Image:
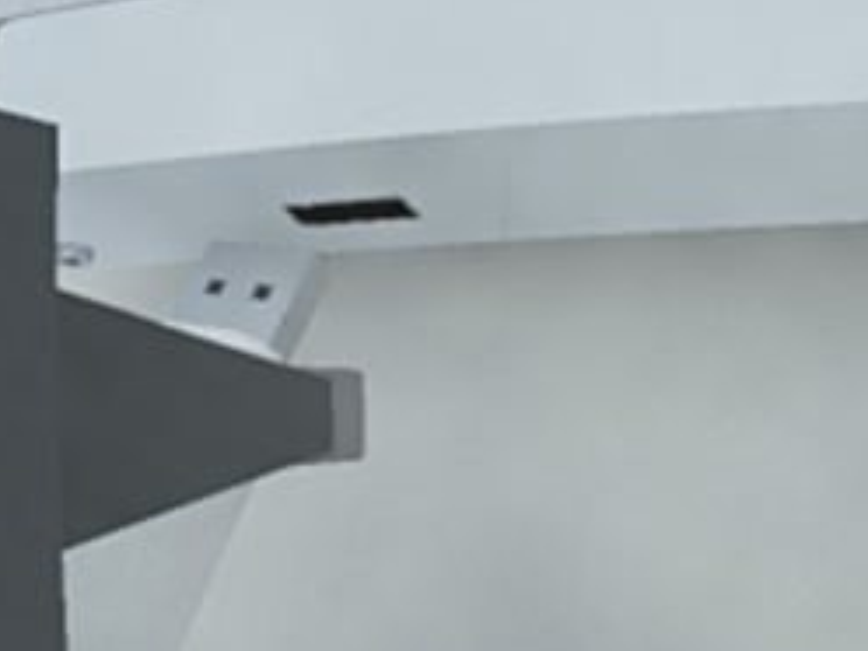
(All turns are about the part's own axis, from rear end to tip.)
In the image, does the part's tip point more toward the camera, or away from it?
Away
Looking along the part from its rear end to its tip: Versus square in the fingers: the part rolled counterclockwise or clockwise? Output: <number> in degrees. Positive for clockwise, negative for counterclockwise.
+1
